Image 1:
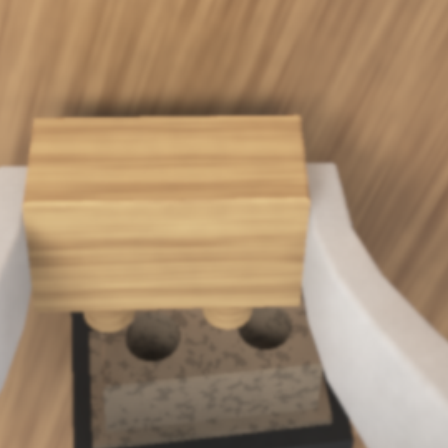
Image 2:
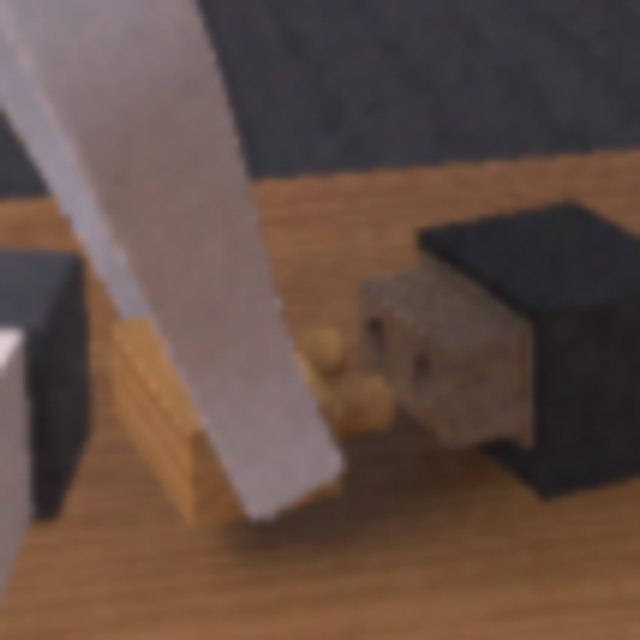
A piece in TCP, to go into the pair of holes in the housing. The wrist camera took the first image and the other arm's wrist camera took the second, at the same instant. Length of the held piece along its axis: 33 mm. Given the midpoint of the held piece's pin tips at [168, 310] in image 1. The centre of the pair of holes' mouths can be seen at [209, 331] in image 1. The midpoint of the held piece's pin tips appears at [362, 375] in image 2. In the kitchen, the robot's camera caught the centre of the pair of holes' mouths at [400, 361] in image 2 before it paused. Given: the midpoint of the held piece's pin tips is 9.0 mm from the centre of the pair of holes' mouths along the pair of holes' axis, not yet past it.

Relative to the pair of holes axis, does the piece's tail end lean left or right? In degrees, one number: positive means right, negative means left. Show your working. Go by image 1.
Leading end at [168, 310]
30 mm back along its center line: [168, 170]
If it were straight, that would be at [168, 172]
The difference has a component of 0.8 px left
At about 7.74 px/mm, that's 0.8 / 7.74 = 0.1 mm
Its tail end leans asin(0.1 / 30) = 0° that way
Final answer: 0
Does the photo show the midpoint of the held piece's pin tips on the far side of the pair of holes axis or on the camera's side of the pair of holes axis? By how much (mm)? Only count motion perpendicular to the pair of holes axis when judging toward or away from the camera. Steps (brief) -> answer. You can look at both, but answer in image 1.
Image 1: leading end at [168, 310], pair of holes at [209, 331]
Image 2: leading end at [362, 375], pair of holes at [400, 361]
Let g be the gap along the axis, d the offset away from image 1's camera, and s the offset to the right in image 1
s ≈ -6.0 mm
In image 1 it looks 2.6 mm out along the axis: 0.55 g + 0.83 d + 0.02 s = 2.6
In image 2 it looks 5.9 mm out along the axis: 0.93 g + 0.19 d + 0.32 s = 5.9
Solving: g = 9.0 mm, d = -2.7 mm
Final answer: Camera's side, 2.7 mm
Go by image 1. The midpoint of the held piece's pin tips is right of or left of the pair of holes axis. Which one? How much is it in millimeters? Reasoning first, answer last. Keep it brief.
Leading end at [168, 310], pair of holes at [209, 331]
Gap along the axis ≈ 9.0 mm
Pushed straight in, it lands at [168, 346]
Its miss has a component of 39.9 px left
Scale that way ≈ 6.65 px/mm
Offset = 39.9 / 6.65 = 6.0 mm
Final answer: Left, 6.0 mm
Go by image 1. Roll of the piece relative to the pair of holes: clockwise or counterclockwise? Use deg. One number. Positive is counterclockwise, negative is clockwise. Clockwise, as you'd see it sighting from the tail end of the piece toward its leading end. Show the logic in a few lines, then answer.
Across its leading end, its midline runs from [85, 312] to [251, 308]
Matched to the pair of holes, that would run from [84, 319] to [251, 302]
So it's rolled about 5° clockwise
Final answer: -5
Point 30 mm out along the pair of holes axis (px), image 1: [213, 202]
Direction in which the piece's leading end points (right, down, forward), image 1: [-0.05, 0.81, 0.59]
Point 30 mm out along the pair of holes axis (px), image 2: [212, 399]
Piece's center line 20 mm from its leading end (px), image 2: [232, 403]
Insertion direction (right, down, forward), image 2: [0.92, -0.17, 0.36]
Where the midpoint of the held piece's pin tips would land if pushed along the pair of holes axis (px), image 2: [417, 363]
